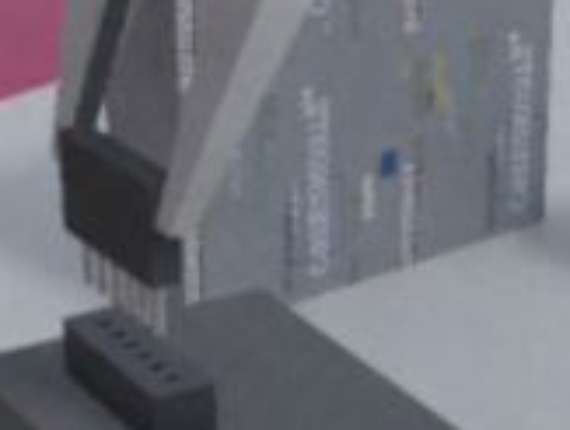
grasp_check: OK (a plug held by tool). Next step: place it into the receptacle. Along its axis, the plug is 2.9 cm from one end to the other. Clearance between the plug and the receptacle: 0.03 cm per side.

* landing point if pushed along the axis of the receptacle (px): (125, 349)
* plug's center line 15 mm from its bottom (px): (120, 228)
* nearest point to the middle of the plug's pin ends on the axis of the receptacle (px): (134, 307)
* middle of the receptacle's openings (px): (136, 349)
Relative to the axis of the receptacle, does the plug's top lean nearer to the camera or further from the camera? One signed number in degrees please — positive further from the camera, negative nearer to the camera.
0
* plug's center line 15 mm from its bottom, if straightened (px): (120, 228)
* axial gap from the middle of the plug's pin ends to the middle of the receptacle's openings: 8.1 mm
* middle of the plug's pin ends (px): (123, 307)
